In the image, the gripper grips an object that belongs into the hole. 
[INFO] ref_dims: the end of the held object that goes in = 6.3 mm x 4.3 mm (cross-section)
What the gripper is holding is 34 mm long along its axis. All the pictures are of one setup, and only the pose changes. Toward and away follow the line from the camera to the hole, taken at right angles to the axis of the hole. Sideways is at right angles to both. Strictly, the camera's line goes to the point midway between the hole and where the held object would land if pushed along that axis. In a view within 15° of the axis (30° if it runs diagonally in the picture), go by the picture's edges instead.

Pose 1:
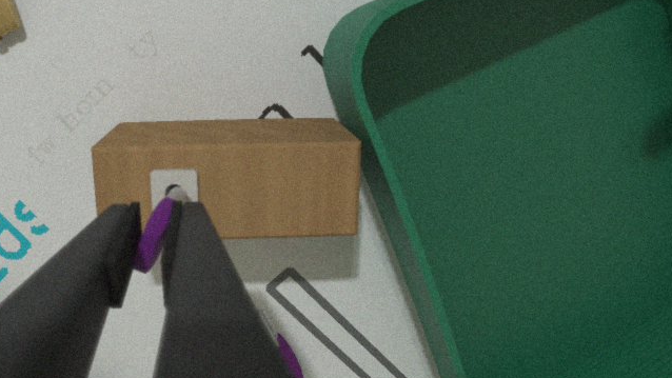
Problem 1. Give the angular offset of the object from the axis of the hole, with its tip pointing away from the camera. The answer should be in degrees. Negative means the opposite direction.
-2

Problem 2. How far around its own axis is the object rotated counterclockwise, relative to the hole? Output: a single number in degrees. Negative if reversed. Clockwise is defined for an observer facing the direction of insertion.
-21

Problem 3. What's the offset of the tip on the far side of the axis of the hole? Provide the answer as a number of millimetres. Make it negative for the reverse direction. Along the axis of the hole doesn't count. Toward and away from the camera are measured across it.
-1.0
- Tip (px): x=177, y=198
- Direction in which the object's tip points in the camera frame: [0.08, -0.25, 0.96]

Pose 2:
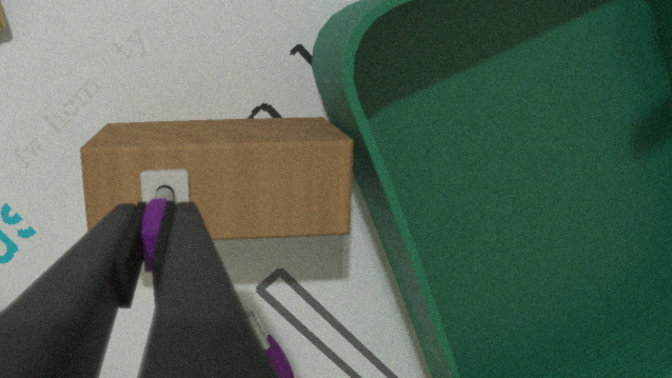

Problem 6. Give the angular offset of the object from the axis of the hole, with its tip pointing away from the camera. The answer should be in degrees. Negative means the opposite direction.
0

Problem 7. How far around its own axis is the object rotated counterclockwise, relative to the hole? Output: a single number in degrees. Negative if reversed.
0

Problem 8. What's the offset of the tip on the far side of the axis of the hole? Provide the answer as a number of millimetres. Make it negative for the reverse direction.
0.0
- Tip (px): x=164, y=199
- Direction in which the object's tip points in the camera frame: [-0.05, -0.24, 0.97]

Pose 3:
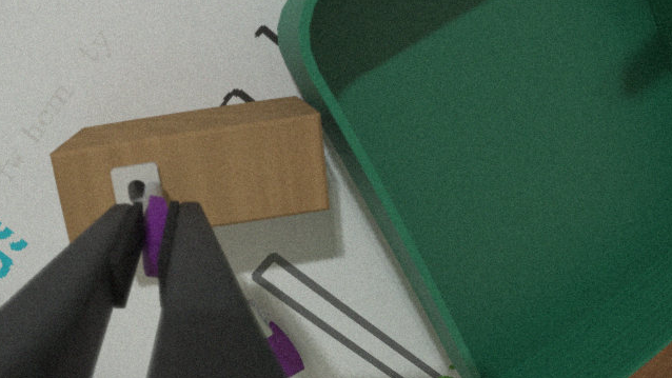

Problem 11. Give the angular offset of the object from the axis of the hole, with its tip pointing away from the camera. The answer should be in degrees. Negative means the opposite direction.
-2

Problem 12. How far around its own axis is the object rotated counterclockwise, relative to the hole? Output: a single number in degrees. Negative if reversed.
-19

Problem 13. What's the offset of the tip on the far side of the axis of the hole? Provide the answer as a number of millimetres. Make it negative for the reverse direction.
-1.8
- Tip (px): x=152, y=193
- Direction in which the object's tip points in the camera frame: [-0.16, -0.32, 0.93]

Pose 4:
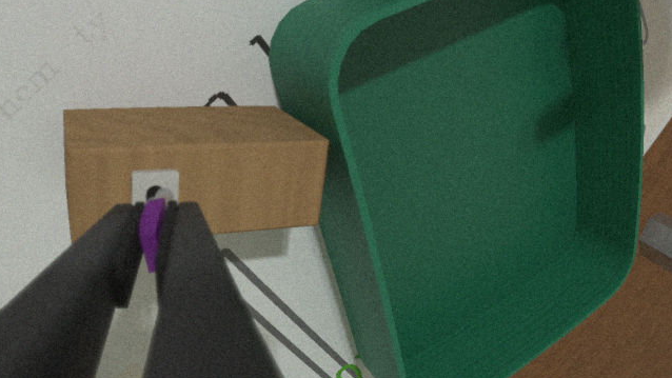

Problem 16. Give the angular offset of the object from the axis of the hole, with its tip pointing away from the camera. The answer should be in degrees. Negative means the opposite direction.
12

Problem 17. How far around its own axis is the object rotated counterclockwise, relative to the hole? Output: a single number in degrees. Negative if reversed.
13

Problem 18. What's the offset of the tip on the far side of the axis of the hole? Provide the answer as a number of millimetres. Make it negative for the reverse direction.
0.8
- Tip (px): x=165, y=199
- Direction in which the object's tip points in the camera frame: [-0.05, -0.24, 0.97]

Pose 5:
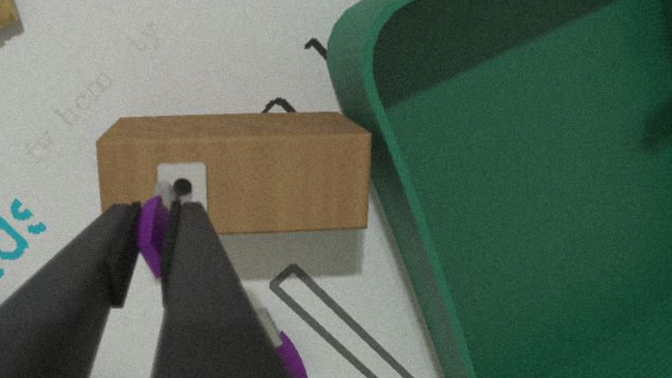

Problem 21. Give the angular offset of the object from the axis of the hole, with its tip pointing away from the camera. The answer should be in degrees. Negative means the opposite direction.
-6

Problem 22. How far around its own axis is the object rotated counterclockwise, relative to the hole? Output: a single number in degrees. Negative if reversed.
24
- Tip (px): x=165, y=192
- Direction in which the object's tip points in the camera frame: [-0.05, -0.34, 0.94]

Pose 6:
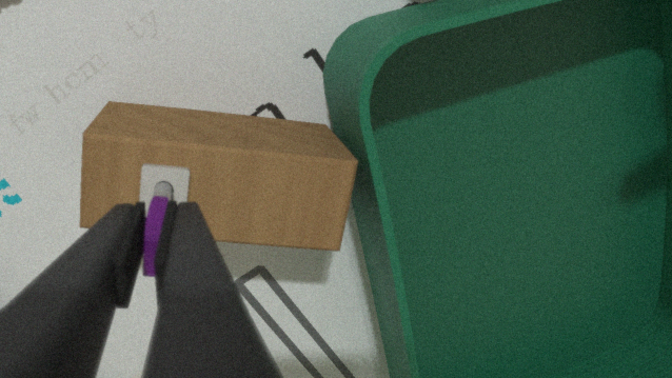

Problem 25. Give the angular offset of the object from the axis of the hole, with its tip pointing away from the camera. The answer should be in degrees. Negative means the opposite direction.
0

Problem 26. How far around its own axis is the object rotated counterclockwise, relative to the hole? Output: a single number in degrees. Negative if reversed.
0

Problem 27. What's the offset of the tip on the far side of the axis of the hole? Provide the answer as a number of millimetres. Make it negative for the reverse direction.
-0.1
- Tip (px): x=163, y=194
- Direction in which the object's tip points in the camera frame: [-0.06, -0.31, 0.95]

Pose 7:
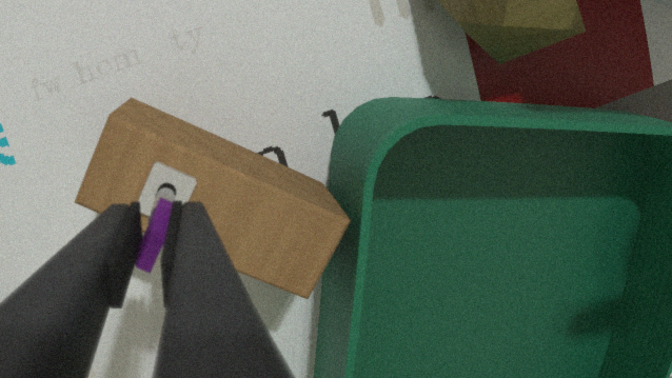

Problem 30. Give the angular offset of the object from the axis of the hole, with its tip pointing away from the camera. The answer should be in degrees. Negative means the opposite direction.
0

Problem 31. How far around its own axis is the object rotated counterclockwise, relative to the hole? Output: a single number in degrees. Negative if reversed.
0

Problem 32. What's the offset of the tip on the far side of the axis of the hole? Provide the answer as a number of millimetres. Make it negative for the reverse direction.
-0.1
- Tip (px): x=164, y=199
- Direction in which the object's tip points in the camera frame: [-0.05, -0.24, 0.97]

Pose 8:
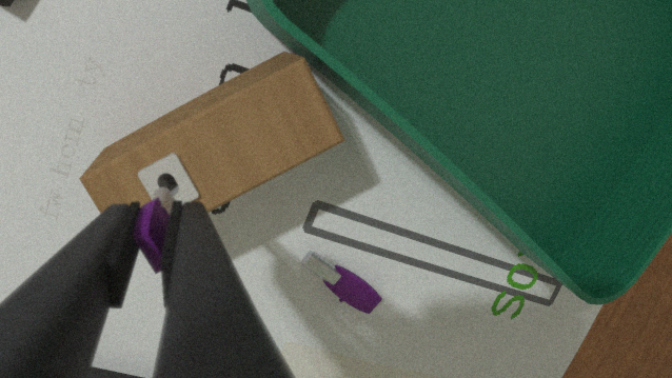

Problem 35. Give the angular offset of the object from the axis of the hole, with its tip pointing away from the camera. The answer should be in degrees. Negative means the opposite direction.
0

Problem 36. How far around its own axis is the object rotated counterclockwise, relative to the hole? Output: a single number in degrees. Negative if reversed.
0

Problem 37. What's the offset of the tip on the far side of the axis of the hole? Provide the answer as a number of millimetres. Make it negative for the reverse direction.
0.1
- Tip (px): x=164, y=199
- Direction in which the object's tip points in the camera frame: [-0.05, -0.25, 0.97]
